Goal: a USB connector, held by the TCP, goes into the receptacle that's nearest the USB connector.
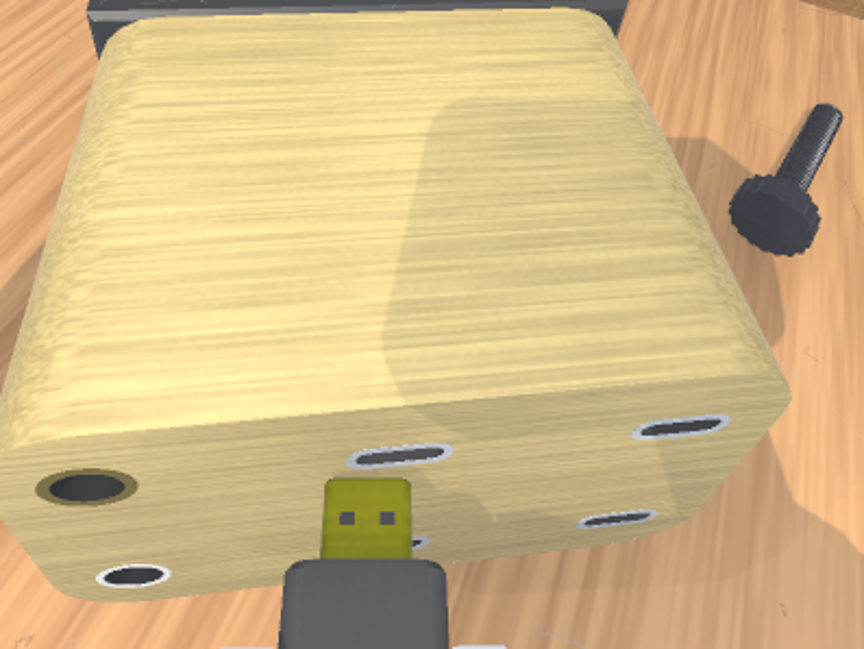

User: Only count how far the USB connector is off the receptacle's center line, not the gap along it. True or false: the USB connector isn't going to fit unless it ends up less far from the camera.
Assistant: True
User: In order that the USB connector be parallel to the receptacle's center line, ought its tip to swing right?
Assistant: no
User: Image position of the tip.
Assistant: x=368, y=482
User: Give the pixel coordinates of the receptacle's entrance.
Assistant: x=400, y=455
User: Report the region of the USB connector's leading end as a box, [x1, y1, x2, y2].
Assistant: [325, 477, 410, 486]
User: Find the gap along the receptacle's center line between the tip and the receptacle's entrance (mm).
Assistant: 1.5
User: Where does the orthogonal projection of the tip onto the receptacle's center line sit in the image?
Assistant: x=401, y=473
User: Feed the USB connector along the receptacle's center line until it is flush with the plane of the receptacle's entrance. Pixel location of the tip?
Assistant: x=367, y=464
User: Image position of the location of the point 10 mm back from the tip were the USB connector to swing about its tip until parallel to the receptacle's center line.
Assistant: x=377, y=614
